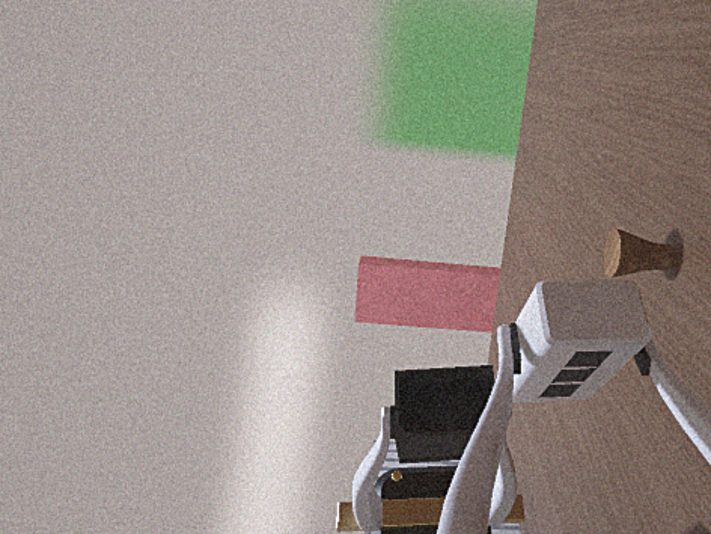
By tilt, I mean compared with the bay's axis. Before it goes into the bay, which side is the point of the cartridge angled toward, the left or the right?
It's angled toward the left.
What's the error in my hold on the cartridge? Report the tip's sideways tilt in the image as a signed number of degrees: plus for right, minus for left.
-10°
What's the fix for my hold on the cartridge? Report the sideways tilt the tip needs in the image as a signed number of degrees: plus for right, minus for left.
10°
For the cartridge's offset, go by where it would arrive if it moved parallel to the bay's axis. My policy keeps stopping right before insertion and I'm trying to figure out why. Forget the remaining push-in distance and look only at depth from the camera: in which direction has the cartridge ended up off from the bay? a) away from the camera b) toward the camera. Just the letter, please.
b
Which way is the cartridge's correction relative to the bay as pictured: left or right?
Left
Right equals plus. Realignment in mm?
-31.5 mm
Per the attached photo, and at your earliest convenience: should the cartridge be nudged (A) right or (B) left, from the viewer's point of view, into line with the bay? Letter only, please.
B
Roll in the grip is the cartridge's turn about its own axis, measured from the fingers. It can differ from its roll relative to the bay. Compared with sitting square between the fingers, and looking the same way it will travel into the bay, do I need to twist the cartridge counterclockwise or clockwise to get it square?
clockwise
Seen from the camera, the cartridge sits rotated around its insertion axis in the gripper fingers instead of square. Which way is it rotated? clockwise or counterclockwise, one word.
counterclockwise
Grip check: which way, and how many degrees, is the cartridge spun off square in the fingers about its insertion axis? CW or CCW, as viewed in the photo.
CCW 6°
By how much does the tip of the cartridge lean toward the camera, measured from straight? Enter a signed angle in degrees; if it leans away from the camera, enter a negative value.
-7°
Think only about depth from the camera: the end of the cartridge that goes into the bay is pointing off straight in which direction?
Away from the camera
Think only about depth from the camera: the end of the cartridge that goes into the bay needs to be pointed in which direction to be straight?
Toward the camera
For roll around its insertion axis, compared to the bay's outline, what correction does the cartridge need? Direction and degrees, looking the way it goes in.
Clockwise 2°
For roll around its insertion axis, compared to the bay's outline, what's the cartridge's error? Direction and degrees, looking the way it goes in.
Counterclockwise 2°
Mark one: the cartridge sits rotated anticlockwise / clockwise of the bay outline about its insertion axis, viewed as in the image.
anticlockwise
